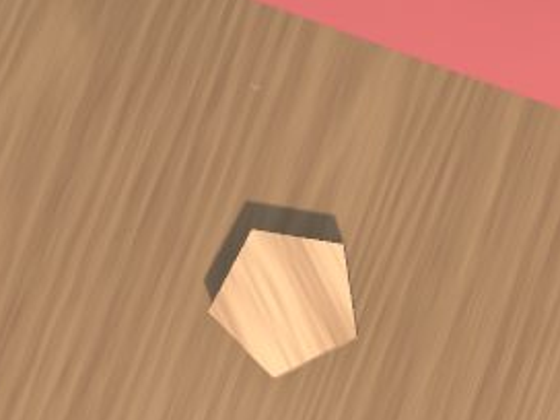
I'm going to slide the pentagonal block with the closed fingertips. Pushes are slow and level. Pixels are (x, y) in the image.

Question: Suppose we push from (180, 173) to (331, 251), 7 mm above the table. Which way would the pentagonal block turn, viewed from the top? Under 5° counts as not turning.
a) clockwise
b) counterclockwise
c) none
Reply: a
